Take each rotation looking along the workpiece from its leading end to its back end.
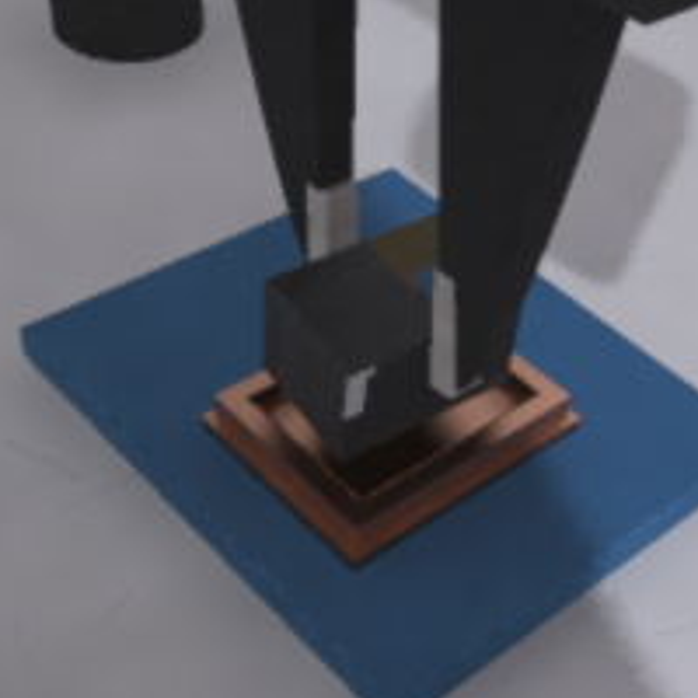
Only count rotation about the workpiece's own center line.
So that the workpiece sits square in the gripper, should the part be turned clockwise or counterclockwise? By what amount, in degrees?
clockwise, 6°
